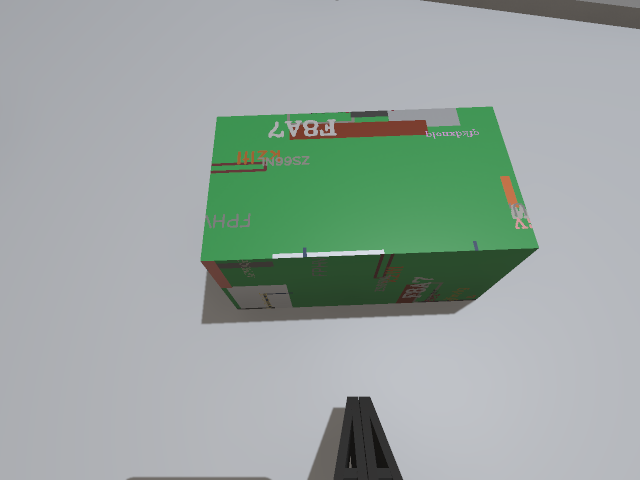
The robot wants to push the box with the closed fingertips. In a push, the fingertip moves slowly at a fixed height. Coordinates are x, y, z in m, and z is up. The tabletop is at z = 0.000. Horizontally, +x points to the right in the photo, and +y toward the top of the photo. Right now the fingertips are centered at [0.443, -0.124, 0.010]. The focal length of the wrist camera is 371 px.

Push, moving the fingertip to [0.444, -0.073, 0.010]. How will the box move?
It slides along with almost no turn.

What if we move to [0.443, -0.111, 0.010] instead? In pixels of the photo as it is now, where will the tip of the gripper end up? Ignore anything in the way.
[355, 371]

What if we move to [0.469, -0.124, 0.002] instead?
[435, 416]
